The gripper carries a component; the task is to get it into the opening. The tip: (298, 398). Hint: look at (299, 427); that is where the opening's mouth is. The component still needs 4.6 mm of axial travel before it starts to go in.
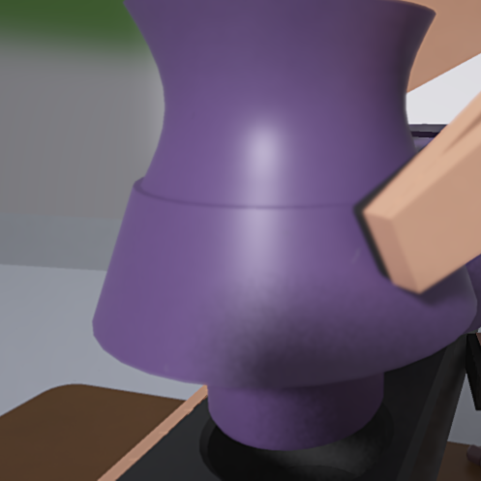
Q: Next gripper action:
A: It's lined up and straight, so slide it straight in.
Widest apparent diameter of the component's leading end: 166 px
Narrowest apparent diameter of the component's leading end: 89 px
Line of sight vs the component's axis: 59°
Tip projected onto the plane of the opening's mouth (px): (299, 427)
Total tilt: 0°
